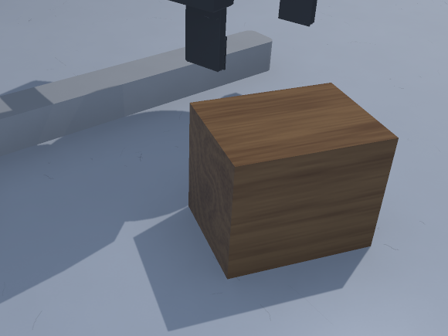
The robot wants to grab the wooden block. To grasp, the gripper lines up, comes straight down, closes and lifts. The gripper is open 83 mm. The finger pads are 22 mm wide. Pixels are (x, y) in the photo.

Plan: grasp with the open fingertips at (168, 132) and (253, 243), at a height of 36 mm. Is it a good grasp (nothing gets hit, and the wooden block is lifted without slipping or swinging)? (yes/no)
yes
